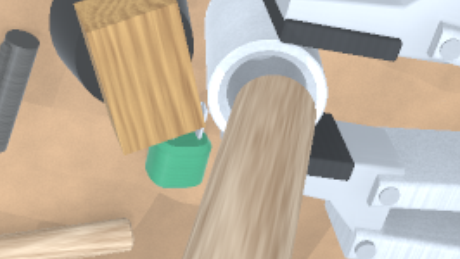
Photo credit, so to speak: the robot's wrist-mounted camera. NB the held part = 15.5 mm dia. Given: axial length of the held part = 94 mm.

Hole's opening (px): (267, 96)
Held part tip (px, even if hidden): (275, 110)
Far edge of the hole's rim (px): (272, 132)
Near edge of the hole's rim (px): (261, 59)
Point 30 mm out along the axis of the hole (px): (278, 171)
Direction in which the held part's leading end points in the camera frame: [0.17, -0.51, 0.84]
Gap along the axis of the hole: 12 mm
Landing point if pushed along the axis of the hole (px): (270, 83)

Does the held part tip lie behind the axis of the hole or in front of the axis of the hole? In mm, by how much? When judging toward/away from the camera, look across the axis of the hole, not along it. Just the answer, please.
3 mm in front

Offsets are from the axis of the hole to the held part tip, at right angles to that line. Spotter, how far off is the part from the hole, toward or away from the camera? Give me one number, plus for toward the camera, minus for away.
+3 mm

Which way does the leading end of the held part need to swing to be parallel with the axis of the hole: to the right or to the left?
Left

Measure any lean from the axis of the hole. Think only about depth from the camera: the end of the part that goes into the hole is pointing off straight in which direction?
Away from the camera

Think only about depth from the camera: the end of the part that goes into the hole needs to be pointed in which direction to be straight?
Toward the camera
